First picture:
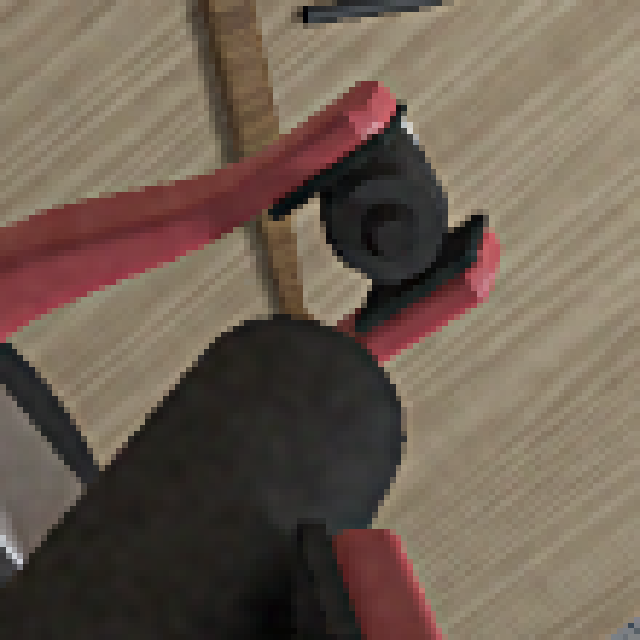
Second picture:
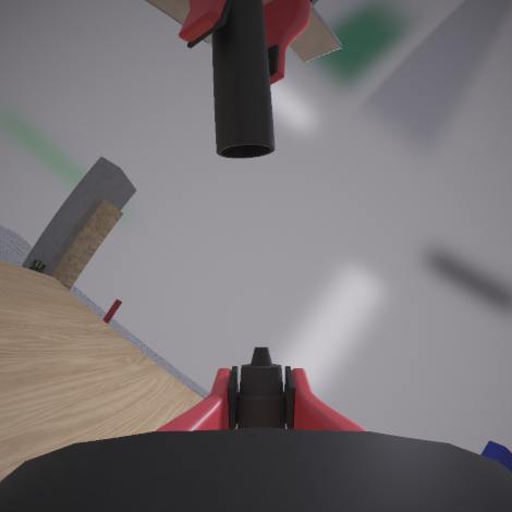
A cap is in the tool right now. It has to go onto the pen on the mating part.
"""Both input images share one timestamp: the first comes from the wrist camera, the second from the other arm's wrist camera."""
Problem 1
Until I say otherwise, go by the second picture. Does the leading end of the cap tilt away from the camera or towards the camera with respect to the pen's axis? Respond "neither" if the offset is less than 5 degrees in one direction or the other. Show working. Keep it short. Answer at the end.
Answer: If it were straight, the cap would be seen about 122° from end-on
It's seen about 105° from end-on
Its tail end leans 122 - 105 = 17° towards the camera, so its leading end points away from the camera
So: away

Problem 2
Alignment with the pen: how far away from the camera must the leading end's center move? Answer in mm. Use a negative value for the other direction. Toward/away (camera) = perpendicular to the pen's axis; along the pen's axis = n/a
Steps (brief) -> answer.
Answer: Leading end at (245, 151), pen at (261, 347)
Gap along the axis ≈ 55.3 mm
Pushed straight on, it lands at (243, 349)
Its miss has a component of 1.7 px towards the camera
Scale that way ≈ 0.17 px/mm
Offset = 1.7 / 0.17 = 10.0 mm
So: 10.0

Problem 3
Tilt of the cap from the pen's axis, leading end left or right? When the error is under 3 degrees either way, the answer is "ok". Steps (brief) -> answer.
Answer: Leading end at (245, 151)
50 mm back along its center line: (237, 18)
If it were straight, that would be at (248, 44)
The difference has a component of 10.2 px left
At about 2.99 px/mm, that's 10.2 / 2.99 = 3.4 mm
Its tail end leans asin(3.4 / 50) = 4° that way, so its leading end points right
So: right
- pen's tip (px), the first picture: (393, 239)
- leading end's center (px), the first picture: (294, 421)
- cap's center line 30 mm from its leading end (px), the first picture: (154, 631)
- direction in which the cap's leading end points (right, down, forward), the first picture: [0.36, -0.34, 0.87]
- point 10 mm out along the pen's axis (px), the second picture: (261, 311)
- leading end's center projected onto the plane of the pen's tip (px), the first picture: (290, 262)

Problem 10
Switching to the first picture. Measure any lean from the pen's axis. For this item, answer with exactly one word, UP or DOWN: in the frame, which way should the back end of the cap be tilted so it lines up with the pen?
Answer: UP

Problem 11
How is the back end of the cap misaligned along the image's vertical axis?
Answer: Tilted down

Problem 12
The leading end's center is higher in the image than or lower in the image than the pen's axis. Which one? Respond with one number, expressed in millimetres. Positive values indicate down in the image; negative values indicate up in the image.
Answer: 2.6

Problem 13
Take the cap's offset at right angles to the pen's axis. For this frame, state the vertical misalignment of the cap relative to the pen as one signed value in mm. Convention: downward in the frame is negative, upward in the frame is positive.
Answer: -2.6 mm

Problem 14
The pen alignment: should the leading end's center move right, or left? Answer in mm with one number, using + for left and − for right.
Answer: -10.6

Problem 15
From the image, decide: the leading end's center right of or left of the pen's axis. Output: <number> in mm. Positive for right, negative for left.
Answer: -10.6
